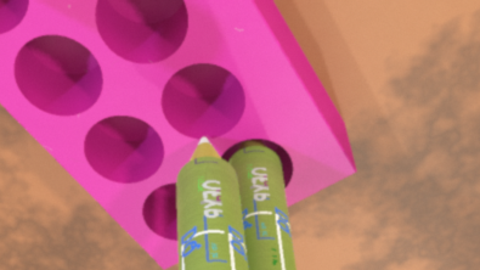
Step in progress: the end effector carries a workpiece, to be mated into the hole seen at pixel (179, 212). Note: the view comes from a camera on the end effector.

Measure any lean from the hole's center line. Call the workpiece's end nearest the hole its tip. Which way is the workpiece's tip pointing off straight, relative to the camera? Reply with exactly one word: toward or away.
away

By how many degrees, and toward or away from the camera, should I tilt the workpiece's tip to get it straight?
2 degrees, toward the camera.

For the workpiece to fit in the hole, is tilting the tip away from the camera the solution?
No

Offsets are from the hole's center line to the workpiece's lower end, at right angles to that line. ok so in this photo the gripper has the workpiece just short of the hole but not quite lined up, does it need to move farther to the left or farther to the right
farther to the left

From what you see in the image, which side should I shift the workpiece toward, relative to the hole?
The left

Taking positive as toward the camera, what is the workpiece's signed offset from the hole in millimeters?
+28.2 mm
